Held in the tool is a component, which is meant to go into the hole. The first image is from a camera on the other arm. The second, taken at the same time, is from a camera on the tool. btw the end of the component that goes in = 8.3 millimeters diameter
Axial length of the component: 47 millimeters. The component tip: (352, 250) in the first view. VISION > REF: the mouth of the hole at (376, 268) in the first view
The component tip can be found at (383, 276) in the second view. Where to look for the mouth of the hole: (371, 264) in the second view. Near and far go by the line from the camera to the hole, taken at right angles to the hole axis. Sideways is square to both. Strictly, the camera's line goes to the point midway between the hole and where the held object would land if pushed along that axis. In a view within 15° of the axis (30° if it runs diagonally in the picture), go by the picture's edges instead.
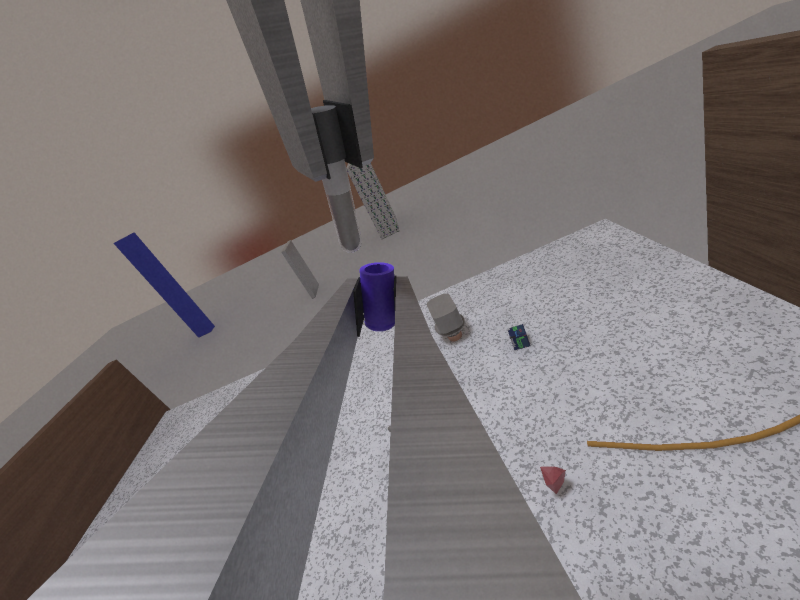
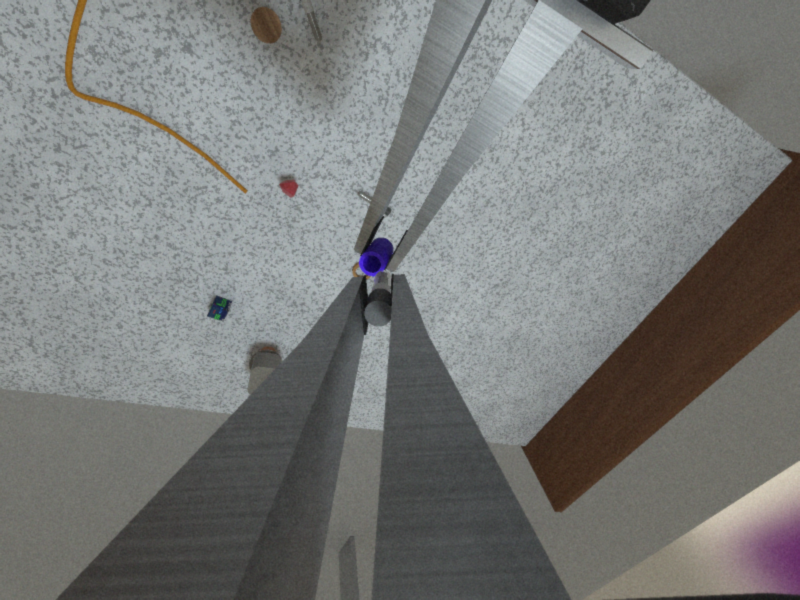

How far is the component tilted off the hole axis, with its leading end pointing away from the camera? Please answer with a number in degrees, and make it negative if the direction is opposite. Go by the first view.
10
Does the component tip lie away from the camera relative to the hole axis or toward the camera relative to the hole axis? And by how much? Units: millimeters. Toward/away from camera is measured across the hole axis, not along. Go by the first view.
0.2 mm toward
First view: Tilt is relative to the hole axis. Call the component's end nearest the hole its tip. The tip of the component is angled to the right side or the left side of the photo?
It is angled to the right side.
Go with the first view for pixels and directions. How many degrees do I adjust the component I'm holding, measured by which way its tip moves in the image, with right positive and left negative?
-6°
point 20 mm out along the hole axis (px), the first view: (372, 216)
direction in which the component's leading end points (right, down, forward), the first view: [0.13, 0.78, 0.61]
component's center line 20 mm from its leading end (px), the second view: (381, 289)
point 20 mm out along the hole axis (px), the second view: (361, 280)
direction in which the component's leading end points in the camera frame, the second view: [0.00, -0.34, 0.94]
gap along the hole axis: 7.8 mm
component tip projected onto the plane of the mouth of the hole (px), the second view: (387, 270)
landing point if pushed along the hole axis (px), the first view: (355, 270)
